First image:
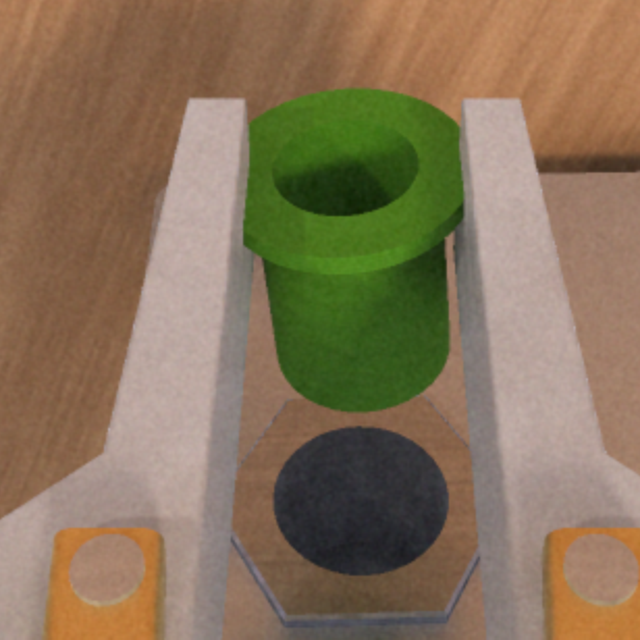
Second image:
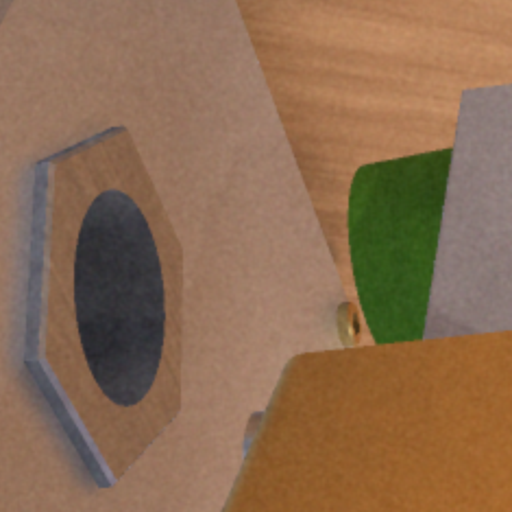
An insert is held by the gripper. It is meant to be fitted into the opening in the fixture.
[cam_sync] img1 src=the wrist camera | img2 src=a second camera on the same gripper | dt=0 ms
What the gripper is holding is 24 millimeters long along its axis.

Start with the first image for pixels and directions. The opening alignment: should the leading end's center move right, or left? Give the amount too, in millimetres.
0 mm
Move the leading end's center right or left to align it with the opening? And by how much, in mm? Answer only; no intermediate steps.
0 mm
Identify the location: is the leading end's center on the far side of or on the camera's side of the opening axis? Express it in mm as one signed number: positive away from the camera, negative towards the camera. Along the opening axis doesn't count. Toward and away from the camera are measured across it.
0
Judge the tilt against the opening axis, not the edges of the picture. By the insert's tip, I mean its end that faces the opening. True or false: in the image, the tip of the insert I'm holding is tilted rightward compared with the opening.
True
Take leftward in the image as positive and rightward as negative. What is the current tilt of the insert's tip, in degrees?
-4°
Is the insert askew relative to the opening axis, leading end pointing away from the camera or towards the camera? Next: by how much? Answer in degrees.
0°
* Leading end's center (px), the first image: (363, 343)
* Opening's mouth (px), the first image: (360, 497)
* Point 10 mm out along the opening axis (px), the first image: (361, 438)
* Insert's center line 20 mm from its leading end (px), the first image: (348, 196)
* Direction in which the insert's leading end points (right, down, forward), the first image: [0.07, 0.83, 0.55]
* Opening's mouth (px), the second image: (122, 296)
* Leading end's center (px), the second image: (381, 261)
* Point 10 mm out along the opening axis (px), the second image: (227, 282)
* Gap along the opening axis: 24 mm
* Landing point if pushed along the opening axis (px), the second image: (124, 295)
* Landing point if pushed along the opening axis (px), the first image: (362, 494)
